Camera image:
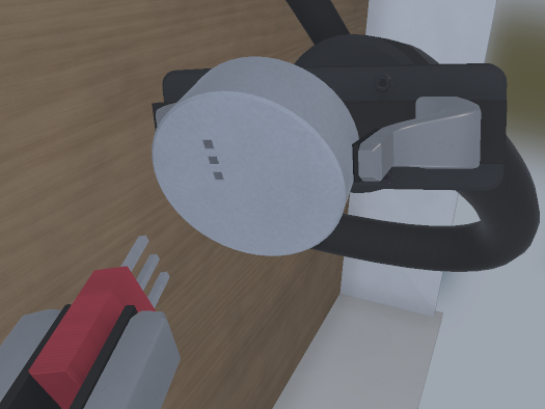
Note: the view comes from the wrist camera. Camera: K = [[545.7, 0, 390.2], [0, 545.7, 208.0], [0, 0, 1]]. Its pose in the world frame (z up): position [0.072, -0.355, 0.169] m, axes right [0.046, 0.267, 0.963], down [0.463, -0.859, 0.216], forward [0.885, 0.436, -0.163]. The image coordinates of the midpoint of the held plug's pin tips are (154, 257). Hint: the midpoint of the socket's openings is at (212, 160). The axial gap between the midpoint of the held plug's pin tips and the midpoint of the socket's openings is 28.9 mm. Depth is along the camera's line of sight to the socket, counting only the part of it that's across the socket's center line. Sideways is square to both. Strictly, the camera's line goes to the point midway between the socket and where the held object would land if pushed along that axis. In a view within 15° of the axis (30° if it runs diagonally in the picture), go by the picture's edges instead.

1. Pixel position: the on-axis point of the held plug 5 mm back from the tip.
(141, 281)
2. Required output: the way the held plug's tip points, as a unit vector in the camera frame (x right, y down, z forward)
[0.02, -0.60, 0.80]
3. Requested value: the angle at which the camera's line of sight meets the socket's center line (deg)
41°
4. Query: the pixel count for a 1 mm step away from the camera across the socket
4.0
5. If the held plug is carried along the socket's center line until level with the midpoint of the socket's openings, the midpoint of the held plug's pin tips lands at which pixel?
(229, 151)
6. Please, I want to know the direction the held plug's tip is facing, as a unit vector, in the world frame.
[0.43, 0.87, -0.25]
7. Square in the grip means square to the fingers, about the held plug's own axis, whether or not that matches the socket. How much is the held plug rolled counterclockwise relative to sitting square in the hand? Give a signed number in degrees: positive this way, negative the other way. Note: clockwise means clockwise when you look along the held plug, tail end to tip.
11
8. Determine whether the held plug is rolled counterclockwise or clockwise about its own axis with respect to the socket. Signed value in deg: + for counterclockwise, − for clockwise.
6
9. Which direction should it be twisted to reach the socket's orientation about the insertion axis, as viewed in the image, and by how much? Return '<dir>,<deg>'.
clockwise,6
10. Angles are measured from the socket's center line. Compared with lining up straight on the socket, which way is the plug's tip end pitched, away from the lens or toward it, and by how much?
Away from the lens, 5°
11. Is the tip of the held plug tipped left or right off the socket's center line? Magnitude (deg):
left, 5°
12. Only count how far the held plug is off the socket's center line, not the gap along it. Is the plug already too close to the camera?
Yes
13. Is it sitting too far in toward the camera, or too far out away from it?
Too far in toward the camera
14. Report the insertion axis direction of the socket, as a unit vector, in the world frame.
[0.42, 0.90, -0.13]
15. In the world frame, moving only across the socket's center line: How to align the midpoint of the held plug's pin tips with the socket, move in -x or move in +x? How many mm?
+x, 2.1 mm
